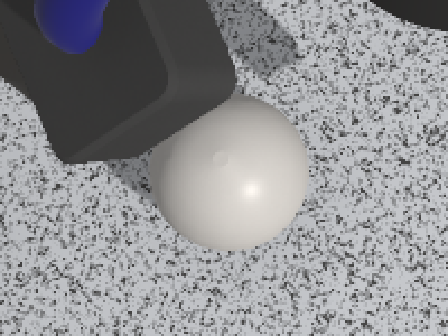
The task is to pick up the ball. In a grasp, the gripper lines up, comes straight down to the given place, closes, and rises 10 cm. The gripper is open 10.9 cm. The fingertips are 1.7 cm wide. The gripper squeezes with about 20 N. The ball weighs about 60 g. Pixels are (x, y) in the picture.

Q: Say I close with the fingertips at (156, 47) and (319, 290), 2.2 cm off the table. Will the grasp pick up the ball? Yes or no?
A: Yes
